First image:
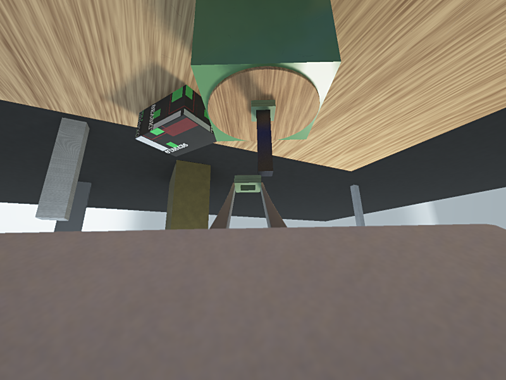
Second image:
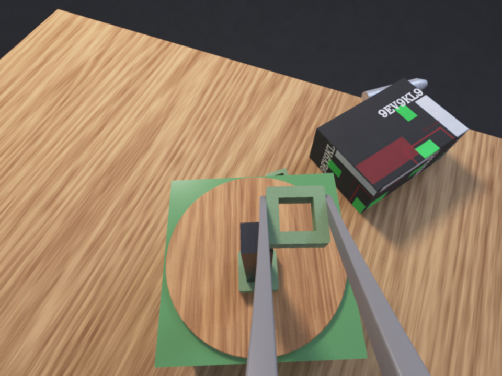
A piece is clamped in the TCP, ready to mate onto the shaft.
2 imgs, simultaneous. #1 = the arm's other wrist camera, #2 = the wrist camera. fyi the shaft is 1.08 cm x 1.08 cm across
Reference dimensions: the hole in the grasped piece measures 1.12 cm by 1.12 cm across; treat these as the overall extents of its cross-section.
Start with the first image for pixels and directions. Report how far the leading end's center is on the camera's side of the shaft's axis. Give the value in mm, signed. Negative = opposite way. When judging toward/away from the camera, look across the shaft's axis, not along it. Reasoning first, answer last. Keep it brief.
The first image: leading end at [247, 180], shaft at [265, 173]
The second image: leading end at [295, 219], shaft at [256, 237]
Let g be the gap along the axis, d the offset away from the first image's camera, and s the offset to the right in the first image
s ≈ -13.2 mm
In the first image it looks 4.3 mm out along the axis: 0.93 g + 0.36 d + 0.02 s = 4.3
In the second image it looks 5.2 mm out along the axis: 0.31 g + 0.95 d - 0.02 s = 5.2
Solving: g = 3.3 mm, d = 4.1 mm
=> -4.1
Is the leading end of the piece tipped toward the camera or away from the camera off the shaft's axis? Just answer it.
Away
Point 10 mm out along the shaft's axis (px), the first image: [265, 186]
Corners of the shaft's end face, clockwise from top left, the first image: [258, 171], [273, 170], [272, 176], [257, 176]
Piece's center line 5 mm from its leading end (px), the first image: [247, 186]
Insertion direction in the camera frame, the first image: [-0.02, -0.96, 0.28]
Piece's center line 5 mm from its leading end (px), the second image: [296, 214]
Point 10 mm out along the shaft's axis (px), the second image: [255, 227]
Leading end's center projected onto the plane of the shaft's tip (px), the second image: [294, 222]
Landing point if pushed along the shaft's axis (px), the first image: [247, 176]
